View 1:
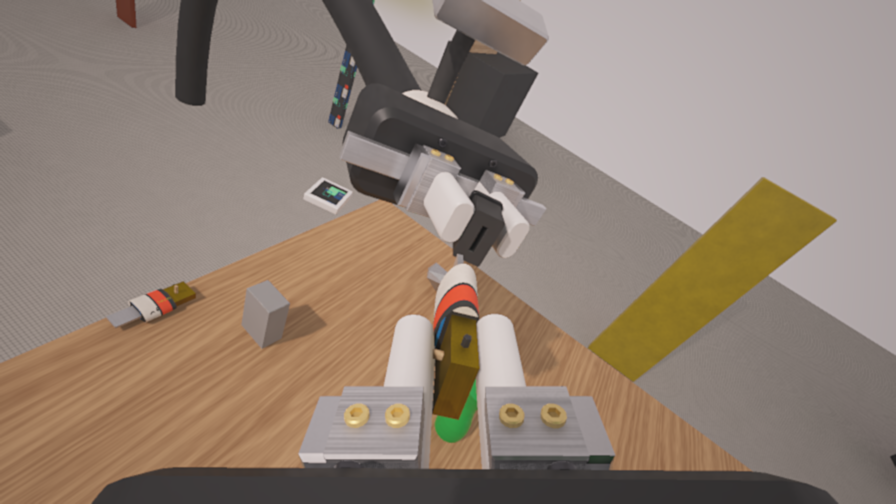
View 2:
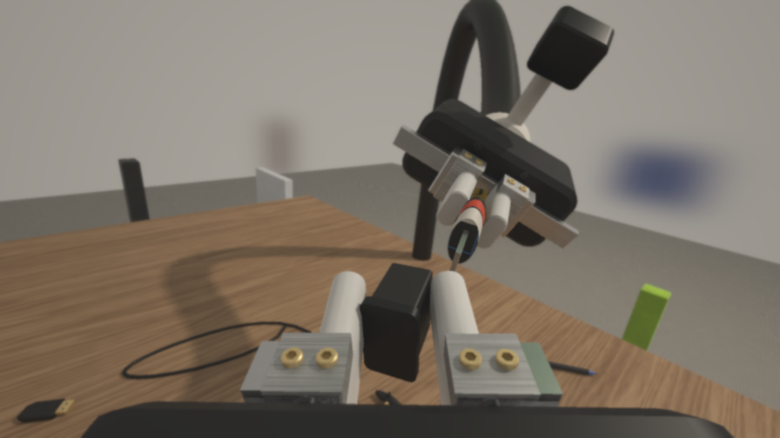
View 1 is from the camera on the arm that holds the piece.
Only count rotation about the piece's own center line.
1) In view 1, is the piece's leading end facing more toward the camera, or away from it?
away

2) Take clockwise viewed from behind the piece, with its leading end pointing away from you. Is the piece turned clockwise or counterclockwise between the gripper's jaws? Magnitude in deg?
clockwise, 16°
